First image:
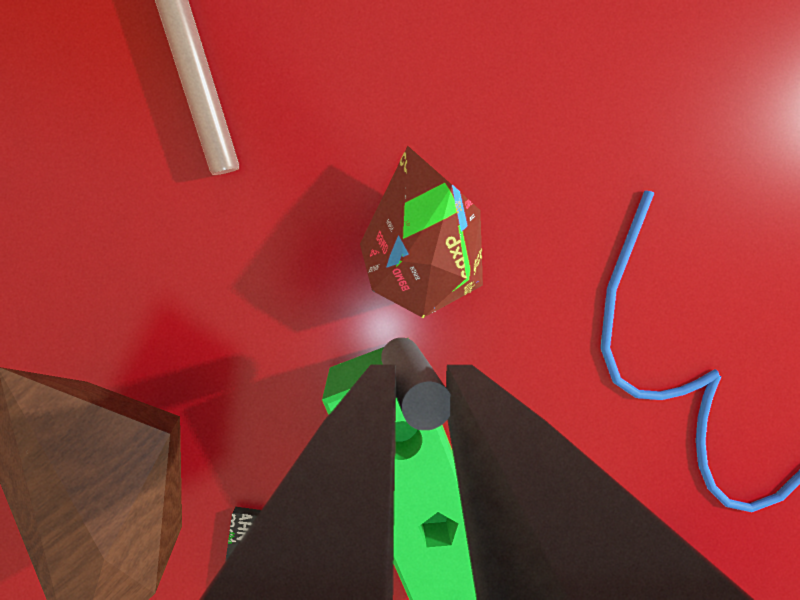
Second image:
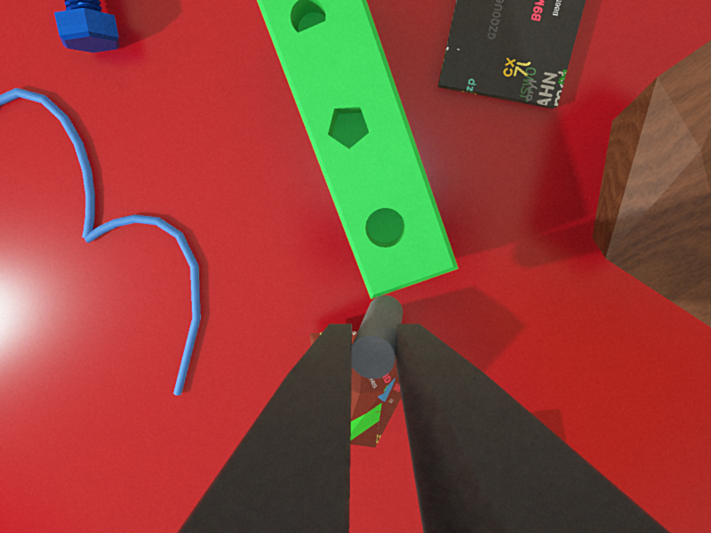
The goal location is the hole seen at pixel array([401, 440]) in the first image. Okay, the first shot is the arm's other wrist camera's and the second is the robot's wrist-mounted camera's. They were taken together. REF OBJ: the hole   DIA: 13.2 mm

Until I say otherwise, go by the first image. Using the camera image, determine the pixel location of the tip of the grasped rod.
[400, 356]
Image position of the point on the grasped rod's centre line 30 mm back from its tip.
[419, 391]
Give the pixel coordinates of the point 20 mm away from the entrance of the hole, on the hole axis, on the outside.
[406, 474]
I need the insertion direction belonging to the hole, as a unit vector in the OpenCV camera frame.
[-0.06, -0.19, 0.98]
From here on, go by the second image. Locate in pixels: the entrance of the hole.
[385, 227]
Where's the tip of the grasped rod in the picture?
[385, 311]
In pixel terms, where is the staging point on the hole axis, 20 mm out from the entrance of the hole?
[385, 235]
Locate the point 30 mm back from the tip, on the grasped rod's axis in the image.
[375, 344]
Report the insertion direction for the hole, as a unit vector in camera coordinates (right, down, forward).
[0.06, -0.19, 0.98]
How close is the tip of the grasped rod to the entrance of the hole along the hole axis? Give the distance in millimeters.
1.8 mm
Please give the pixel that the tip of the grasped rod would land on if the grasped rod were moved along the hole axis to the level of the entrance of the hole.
[385, 310]
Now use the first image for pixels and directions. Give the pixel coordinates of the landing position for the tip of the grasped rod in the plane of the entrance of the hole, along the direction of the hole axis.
[400, 354]
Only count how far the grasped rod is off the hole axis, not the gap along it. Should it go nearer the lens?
No
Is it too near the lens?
Yes
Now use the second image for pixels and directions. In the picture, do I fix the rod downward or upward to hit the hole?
Fix it upward in the picture.
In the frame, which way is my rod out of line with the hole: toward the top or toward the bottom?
bottom
